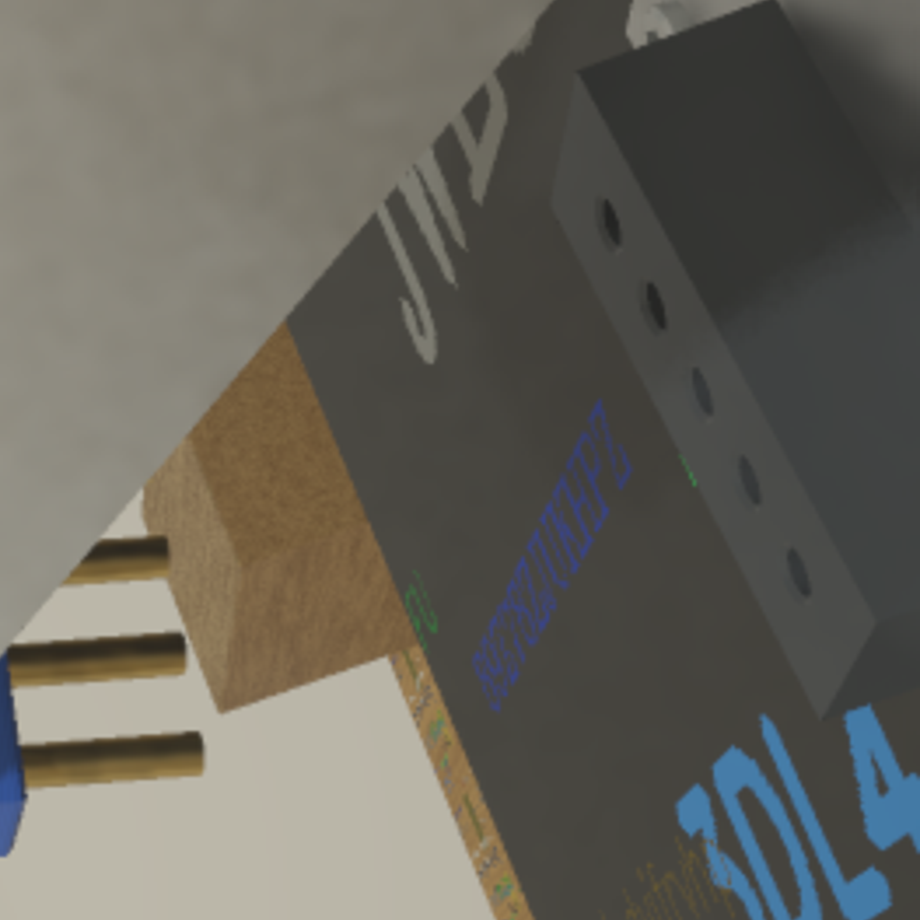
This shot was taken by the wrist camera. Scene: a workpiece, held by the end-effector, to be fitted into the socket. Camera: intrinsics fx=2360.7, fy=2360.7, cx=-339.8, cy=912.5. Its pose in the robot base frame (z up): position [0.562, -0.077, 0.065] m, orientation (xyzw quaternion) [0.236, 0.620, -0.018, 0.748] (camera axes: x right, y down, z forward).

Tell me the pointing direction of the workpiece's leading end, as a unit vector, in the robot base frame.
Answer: [0.21, 0.20, -0.96]

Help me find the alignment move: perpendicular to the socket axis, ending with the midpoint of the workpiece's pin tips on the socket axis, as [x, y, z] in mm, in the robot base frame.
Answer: [4.3, -0.7, 0.0]

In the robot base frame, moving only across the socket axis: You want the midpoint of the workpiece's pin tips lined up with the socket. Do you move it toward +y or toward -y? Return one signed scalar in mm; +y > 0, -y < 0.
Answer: -0.7

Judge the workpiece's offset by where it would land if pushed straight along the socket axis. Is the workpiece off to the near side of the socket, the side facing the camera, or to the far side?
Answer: near

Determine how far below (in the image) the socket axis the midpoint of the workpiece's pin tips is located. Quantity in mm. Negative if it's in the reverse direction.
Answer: -1.3

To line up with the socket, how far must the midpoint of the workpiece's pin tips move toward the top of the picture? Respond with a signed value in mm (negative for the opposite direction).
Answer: -1.3

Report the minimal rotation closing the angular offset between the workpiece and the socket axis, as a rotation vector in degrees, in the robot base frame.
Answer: [-11, 12, 0]

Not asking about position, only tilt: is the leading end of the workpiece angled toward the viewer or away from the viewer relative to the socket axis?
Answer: away

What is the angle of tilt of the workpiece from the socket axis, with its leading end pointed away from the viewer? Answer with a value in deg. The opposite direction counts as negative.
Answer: +6.0
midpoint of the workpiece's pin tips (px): (165, 556)
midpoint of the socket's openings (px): (697, 393)
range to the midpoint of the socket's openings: 12.3 cm
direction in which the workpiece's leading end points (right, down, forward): [1.00, -0.08, 0.00]
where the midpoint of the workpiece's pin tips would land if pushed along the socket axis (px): (720, 355)
